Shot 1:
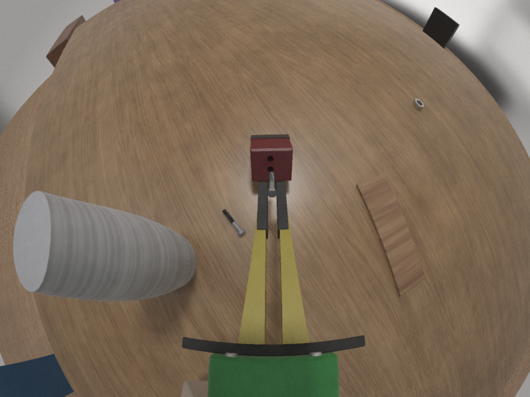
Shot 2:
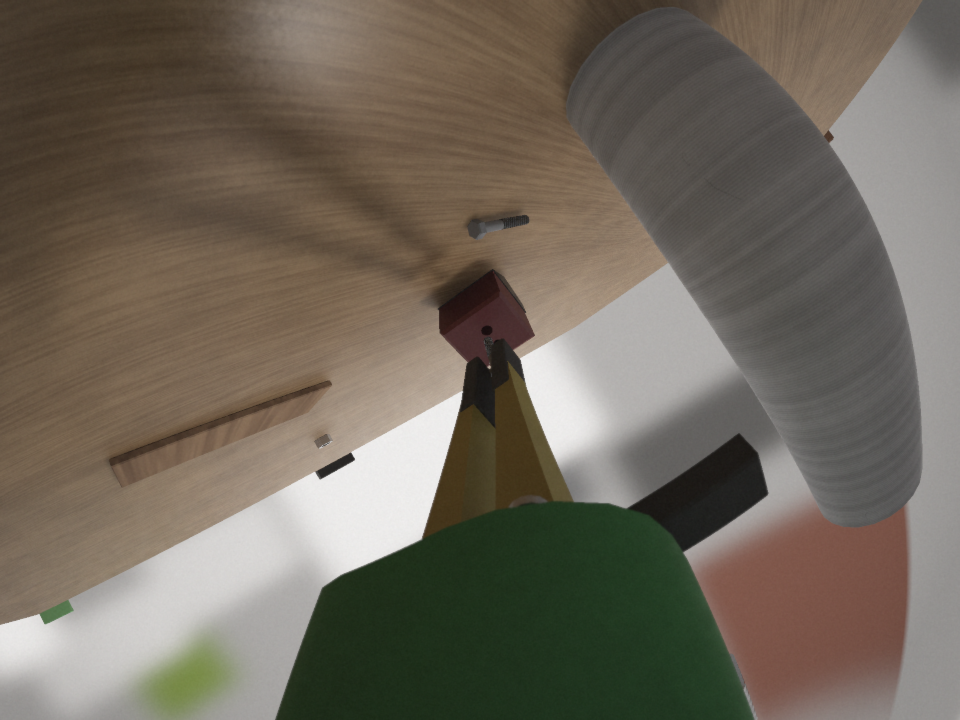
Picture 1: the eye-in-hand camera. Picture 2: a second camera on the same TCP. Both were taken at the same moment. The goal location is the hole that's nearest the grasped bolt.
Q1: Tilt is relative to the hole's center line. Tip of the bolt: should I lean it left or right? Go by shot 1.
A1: Left.
